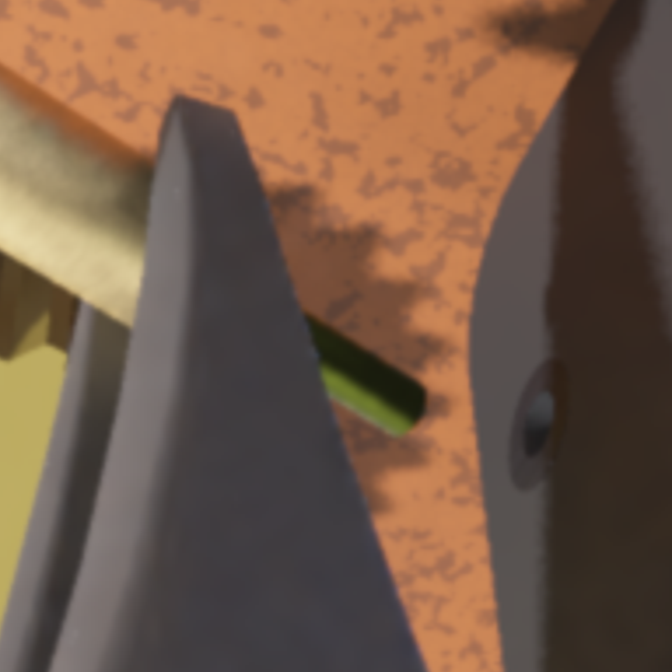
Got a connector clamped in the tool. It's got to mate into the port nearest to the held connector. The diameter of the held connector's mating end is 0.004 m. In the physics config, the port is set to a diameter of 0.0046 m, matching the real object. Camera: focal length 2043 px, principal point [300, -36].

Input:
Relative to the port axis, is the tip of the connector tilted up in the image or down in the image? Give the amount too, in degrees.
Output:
14 deg down
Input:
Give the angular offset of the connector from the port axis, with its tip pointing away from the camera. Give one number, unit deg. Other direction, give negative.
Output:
+13
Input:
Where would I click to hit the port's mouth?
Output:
[538, 424]
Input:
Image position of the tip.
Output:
[413, 412]
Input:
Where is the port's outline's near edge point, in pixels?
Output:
[551, 428]
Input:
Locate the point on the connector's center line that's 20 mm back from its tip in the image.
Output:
[180, 267]
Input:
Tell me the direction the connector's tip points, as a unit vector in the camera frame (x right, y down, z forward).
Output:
[0.75, 0.54, 0.37]
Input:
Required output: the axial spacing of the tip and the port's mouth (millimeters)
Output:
9.0
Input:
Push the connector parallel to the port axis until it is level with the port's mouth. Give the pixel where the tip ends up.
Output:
[535, 447]
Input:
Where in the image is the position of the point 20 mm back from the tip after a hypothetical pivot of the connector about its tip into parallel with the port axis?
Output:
[130, 331]
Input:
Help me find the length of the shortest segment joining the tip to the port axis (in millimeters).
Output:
1.6
